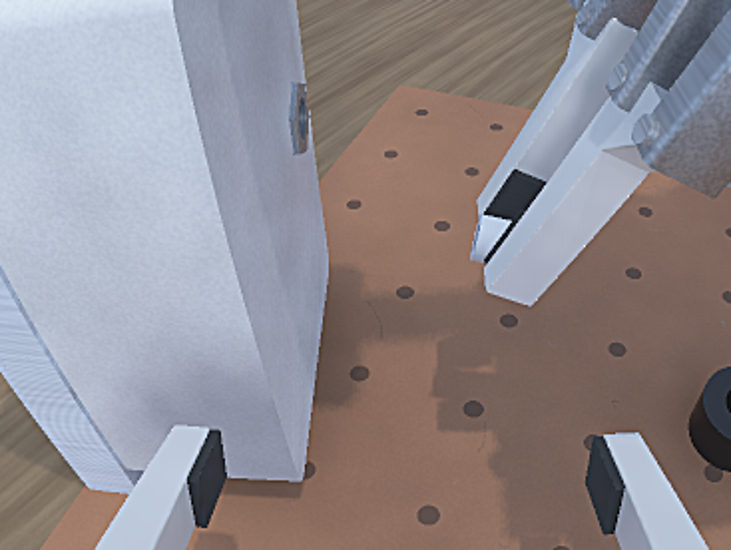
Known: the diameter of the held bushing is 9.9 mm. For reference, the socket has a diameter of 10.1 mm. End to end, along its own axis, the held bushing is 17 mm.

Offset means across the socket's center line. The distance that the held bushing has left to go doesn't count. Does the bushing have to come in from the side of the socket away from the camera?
No
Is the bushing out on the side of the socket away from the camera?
No
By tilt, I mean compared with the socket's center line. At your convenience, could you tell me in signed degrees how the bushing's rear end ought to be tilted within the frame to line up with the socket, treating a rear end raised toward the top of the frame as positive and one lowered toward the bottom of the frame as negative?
+13.1°
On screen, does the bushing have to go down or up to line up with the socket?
Up
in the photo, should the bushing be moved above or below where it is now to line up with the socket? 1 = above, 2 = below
1
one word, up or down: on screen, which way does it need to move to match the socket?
up
